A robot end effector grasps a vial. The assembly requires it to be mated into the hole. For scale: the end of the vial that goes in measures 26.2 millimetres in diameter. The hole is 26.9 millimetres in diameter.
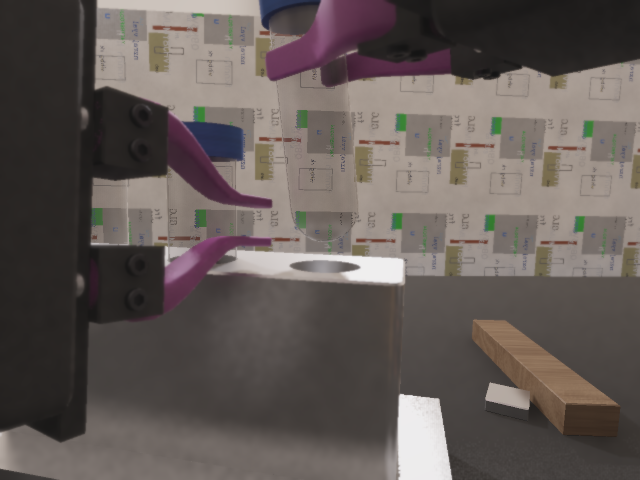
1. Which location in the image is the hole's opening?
(325, 266)

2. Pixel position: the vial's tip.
(327, 240)

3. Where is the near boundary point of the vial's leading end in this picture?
(327, 241)

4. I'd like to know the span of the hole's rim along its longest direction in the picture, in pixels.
72

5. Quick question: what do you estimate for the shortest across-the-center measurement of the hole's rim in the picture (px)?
13

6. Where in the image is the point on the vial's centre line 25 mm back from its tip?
(321, 175)

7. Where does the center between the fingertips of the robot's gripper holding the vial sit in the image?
(297, 72)

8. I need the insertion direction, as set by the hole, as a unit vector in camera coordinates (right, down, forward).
[-0.02, 0.99, 0.11]

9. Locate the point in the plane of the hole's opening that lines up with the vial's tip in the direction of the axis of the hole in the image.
(327, 263)

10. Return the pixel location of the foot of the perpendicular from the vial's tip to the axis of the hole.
(325, 242)

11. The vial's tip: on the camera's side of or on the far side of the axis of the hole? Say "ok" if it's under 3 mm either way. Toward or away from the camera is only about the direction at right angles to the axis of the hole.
Far side

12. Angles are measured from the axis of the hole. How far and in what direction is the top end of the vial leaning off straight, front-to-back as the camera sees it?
3.3° toward the camera

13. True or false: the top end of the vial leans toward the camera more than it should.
True
